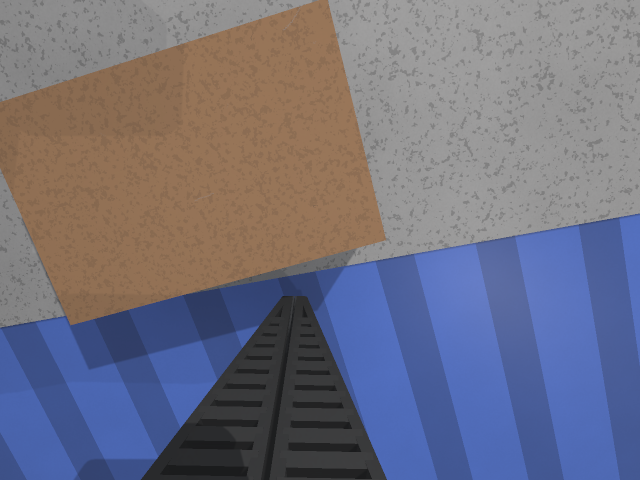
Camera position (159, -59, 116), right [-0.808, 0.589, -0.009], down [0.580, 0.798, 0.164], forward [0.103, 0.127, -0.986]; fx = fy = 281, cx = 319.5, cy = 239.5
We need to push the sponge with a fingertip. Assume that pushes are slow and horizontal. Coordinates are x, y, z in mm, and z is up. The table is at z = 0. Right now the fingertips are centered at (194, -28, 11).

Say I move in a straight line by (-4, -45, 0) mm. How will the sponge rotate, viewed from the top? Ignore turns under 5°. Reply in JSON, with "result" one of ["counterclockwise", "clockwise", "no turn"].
{"result": "no turn"}
